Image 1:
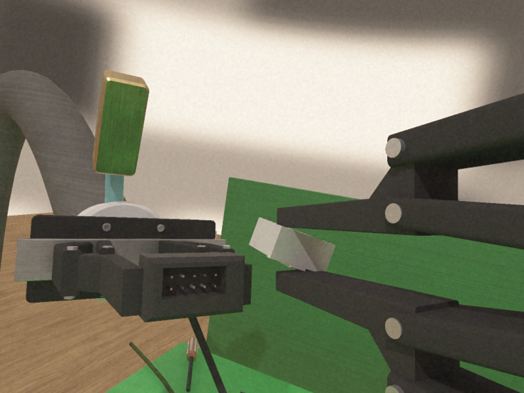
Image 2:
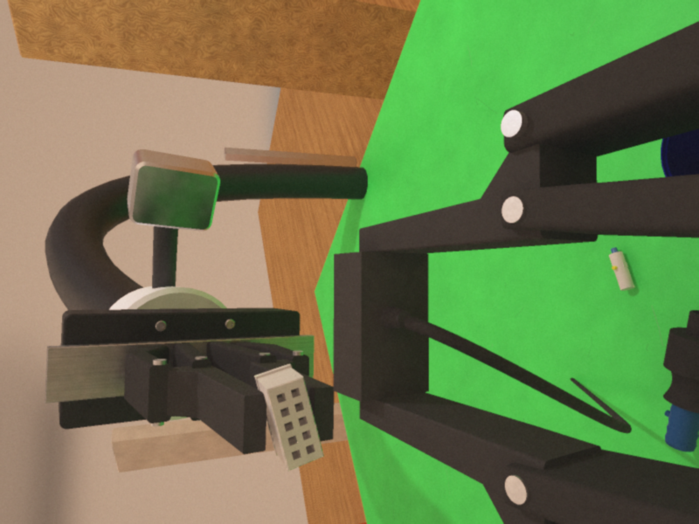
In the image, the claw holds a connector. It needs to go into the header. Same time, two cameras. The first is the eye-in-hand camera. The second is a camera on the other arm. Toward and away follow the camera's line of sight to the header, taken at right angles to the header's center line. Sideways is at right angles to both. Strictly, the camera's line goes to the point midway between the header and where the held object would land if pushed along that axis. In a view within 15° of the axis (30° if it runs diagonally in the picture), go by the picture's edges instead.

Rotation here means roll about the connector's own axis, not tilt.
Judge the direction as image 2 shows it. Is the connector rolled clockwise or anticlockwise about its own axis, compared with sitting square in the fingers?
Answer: Anticlockwise

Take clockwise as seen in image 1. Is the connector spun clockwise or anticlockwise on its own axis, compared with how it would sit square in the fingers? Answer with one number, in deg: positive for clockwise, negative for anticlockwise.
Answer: +16

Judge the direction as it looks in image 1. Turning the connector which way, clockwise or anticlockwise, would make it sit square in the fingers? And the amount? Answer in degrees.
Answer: Anticlockwise, 16°

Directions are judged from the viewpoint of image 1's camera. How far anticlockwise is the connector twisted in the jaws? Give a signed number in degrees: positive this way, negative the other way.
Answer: -16
